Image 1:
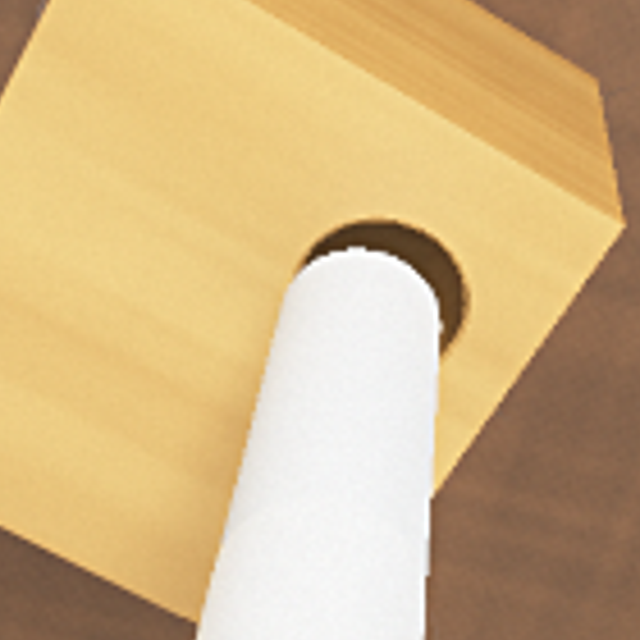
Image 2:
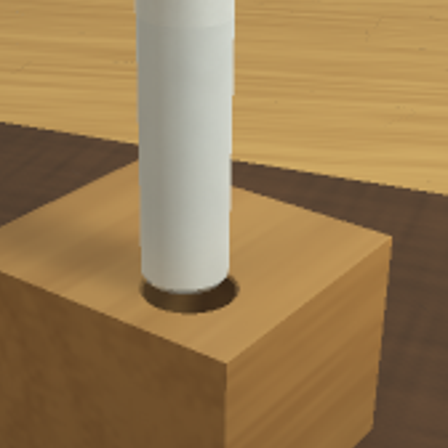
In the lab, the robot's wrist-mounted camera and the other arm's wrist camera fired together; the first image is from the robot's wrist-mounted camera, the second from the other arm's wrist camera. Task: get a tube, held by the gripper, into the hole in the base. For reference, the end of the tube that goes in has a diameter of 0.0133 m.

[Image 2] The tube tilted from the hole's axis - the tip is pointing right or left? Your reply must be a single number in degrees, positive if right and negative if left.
0
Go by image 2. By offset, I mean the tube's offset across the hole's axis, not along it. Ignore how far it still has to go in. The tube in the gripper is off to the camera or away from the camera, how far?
Away from the camera, 1.6 mm.
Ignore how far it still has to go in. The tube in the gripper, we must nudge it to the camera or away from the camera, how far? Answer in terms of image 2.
To the camera, 1.6 mm.
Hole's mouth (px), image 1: (379, 302)
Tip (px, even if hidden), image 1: (360, 319)
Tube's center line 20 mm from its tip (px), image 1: (343, 434)
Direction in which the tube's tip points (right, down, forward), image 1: [0.01, -0.48, 0.88]
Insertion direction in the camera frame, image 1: [0.01, -0.48, 0.88]
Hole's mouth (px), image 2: (189, 287)
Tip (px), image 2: (185, 274)
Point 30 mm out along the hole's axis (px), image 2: (190, 101)
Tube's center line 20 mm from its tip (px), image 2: (185, 153)
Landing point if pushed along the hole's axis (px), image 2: (185, 282)
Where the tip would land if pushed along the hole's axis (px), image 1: (362, 311)
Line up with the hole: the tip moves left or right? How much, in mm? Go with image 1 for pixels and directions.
1.4 mm right
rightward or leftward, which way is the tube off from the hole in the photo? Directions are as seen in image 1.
leftward
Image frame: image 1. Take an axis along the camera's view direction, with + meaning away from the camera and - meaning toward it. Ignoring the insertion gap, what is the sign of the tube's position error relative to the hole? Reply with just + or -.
+
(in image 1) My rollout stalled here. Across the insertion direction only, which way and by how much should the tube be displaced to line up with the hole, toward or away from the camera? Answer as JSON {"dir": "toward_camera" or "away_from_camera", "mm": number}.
{"dir": "toward_camera", "mm": 1.0}
